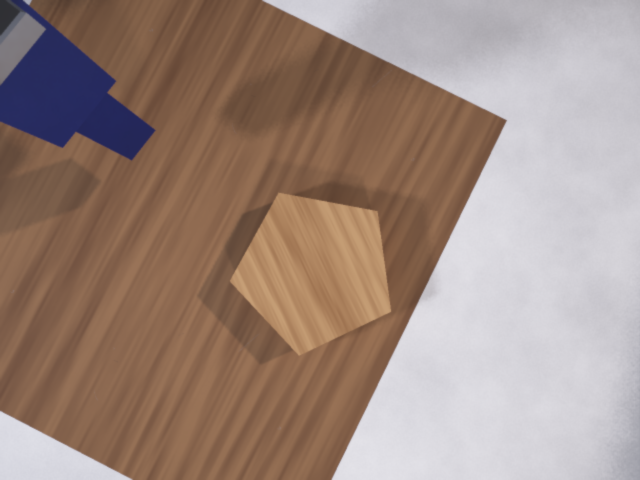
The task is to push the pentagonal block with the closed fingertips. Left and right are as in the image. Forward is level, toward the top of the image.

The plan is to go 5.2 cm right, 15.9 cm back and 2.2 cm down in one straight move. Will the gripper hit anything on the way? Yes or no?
No
